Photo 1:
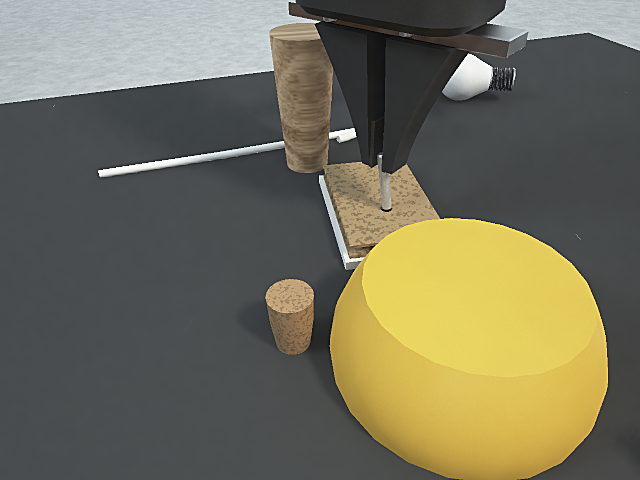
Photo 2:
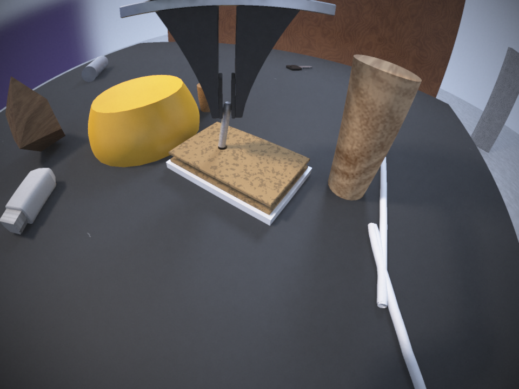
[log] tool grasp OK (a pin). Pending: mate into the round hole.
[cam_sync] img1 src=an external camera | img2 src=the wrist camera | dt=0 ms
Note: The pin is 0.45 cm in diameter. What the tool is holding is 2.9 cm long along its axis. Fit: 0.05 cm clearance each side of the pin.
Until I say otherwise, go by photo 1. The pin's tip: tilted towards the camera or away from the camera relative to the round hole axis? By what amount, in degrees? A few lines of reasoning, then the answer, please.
If it were straight, the pin would be seen about 56° from end-on
It's seen about 59° from end-on
Its upper end leans 59 - 56 = 3° away from the camera, so its tip points towards the camera
So: towards, 3°
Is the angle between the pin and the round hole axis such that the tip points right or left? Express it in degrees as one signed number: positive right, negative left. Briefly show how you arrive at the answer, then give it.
Tip at (387, 208)
20 mm back along its center line: (383, 171)
If it were straight, that would be at (389, 172)
The difference has a component of 6.5 px left
At about 2.17 px/mm, that's 6.5 / 2.17 = 3.0 mm
Its upper end leans asin(3.0 / 20) = 9° that way, so its tip points right
So: 9
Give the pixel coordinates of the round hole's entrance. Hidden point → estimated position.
(386, 208)
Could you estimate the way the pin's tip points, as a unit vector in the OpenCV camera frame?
[0.16, 0.82, 0.55]
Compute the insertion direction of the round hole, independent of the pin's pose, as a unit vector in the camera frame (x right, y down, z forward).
[0.02, 0.79, 0.61]
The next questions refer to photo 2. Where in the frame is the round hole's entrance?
(222, 147)
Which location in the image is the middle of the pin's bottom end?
(221, 146)
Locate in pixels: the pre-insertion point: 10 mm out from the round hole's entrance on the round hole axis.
(222, 133)
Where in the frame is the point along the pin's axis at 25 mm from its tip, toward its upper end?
(227, 109)
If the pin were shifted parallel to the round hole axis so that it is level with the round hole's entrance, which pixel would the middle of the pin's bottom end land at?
(221, 147)
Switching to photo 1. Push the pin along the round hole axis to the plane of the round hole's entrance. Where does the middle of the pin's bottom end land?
(387, 209)
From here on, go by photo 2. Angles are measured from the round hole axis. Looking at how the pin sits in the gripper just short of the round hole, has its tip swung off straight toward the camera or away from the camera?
Its tip has swung 2° toward the camera.
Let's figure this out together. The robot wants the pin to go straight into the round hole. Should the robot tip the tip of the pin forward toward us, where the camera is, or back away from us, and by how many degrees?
Back away from us, 2 degrees.
